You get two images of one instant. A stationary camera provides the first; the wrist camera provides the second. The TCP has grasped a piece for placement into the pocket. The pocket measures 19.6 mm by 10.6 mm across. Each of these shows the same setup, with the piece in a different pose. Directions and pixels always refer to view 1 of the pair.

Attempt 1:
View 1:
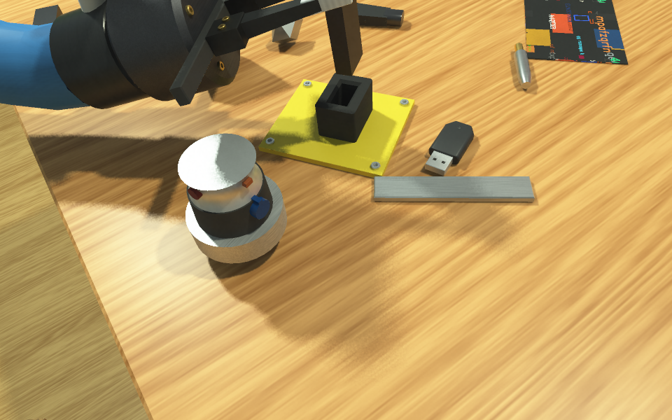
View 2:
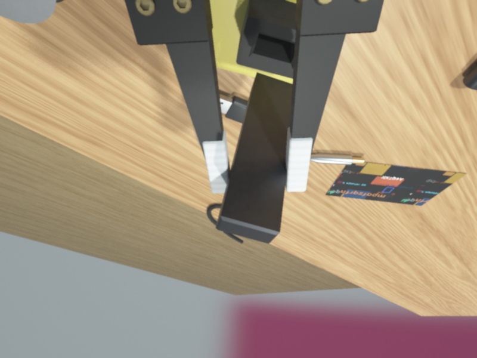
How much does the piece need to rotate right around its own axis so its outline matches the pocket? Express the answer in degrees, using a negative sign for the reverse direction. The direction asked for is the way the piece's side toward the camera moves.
-0.2
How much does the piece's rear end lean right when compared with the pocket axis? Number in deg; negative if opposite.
-4.2
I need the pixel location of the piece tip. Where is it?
[349, 65]

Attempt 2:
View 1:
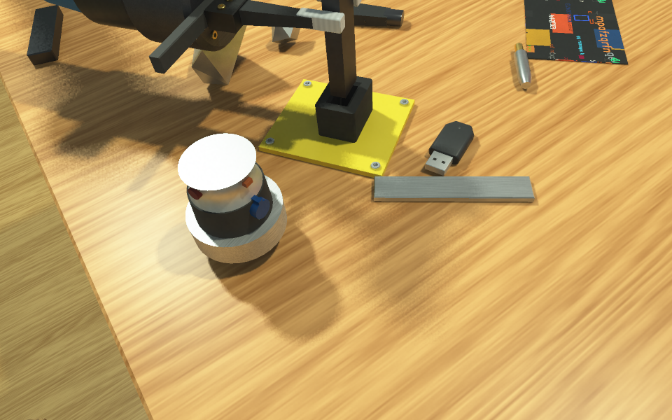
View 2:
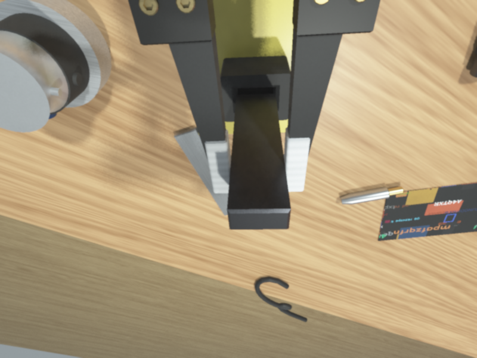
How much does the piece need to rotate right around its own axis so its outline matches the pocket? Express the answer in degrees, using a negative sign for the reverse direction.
0.0
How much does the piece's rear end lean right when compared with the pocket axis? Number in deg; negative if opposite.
0.0
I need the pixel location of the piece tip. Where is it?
[343, 88]
